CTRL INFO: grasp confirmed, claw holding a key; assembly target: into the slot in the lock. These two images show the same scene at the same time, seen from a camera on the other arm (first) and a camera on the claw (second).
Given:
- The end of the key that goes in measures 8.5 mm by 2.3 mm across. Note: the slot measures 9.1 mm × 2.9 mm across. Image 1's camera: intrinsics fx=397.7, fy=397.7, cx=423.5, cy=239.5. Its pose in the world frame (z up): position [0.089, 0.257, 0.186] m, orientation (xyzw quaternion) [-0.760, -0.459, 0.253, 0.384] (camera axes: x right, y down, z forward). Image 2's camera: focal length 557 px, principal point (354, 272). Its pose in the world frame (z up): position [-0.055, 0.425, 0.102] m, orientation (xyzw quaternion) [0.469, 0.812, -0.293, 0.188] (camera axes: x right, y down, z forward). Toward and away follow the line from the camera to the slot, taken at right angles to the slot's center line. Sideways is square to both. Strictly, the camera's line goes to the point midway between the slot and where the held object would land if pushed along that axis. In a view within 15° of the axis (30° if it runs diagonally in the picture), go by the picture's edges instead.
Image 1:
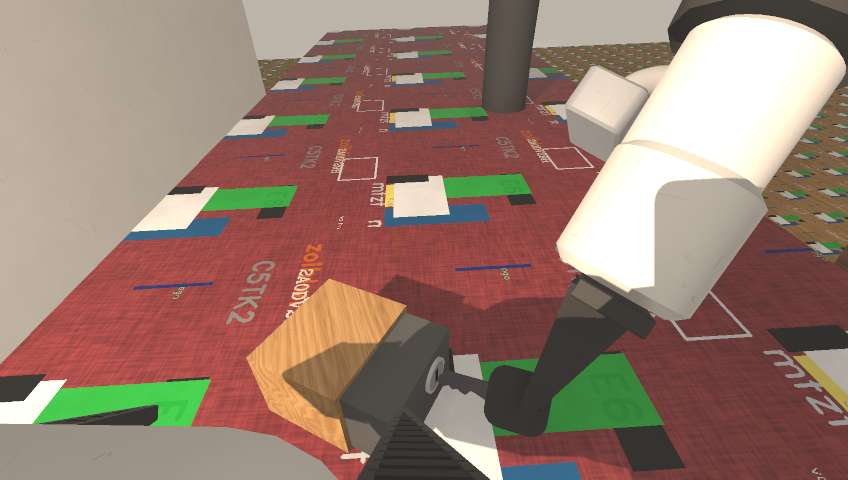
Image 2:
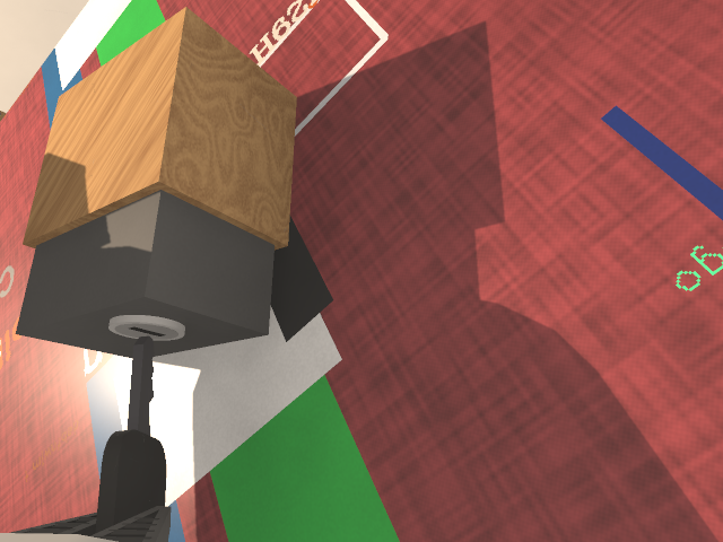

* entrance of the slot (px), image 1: (436, 375)
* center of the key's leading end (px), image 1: (438, 378)
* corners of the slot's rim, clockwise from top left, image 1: (437, 367), (438, 379), (435, 383), (435, 371)
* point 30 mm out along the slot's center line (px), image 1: (497, 400)
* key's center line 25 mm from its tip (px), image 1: (491, 393)
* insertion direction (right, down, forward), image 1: [-0.89, -0.24, 0.39]
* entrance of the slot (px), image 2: (147, 331)
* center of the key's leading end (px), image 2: (146, 338)
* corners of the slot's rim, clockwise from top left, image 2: (126, 328), (134, 326), (166, 335), (159, 336)
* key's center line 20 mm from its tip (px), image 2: (140, 422)
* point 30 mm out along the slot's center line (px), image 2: (127, 463)
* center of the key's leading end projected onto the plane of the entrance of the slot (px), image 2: (147, 332)
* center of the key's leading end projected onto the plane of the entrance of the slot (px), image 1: (436, 376)
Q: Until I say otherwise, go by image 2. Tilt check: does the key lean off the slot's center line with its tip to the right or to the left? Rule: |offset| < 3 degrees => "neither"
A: left
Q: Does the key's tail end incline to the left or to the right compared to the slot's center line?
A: right
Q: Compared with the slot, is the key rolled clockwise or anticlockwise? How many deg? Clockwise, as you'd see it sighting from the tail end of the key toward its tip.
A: 34 degrees clockwise
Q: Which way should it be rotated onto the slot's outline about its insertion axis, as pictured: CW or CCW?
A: CCW
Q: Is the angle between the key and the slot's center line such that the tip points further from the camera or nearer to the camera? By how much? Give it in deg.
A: 6 degrees further
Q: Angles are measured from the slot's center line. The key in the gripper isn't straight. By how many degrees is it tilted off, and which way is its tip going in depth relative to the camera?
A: 6°, tip away from the camera
